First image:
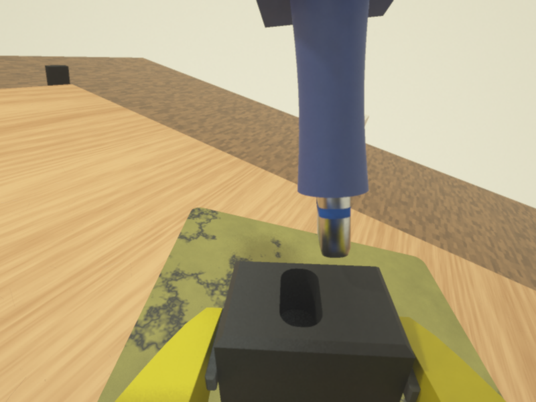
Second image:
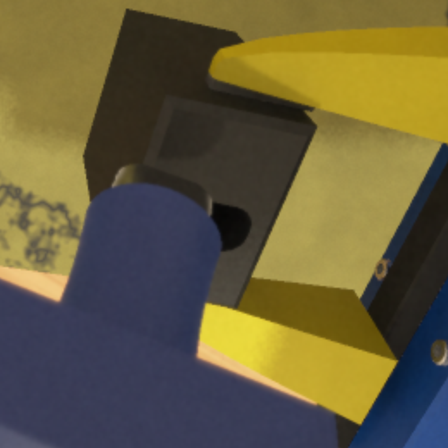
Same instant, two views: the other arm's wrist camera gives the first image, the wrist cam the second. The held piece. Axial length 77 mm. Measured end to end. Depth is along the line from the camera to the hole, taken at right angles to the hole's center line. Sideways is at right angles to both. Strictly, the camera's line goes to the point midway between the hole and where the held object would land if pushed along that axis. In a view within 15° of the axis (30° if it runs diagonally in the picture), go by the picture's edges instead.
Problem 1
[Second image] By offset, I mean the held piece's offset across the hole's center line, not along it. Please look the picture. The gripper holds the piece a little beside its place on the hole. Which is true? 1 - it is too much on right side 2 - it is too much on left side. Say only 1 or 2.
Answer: 2

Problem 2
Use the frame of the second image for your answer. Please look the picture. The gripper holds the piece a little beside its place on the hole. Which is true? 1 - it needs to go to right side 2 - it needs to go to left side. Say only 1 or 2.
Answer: 1

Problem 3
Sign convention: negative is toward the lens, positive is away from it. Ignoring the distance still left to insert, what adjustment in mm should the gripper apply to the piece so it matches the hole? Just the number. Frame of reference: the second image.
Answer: 13.2

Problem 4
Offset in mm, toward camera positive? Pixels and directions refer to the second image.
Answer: 13.2 mm

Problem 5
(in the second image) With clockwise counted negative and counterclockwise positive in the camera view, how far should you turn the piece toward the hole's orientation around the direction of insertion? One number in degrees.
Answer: +2°

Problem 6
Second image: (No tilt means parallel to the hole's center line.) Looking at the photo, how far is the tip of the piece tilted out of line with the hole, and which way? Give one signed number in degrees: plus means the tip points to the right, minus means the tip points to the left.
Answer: 15°

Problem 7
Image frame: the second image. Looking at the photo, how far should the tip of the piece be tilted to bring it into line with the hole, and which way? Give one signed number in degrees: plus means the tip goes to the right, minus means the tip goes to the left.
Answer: -15°
